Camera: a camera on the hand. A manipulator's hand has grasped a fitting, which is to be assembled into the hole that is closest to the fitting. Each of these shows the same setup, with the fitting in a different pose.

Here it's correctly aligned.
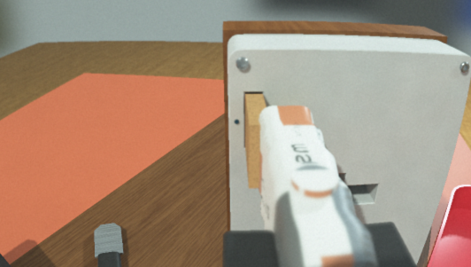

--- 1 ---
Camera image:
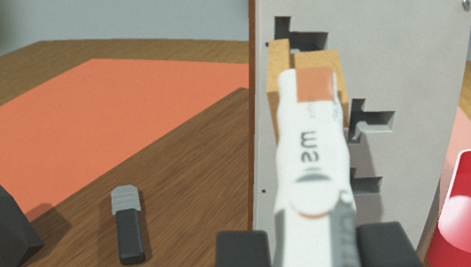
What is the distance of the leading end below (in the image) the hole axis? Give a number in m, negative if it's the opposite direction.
+0.001
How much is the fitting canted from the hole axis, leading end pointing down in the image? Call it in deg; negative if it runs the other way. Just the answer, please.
-20
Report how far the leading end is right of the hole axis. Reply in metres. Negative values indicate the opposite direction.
-0.004
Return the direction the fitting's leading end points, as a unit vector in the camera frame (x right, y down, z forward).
[0.11, -0.70, 0.71]
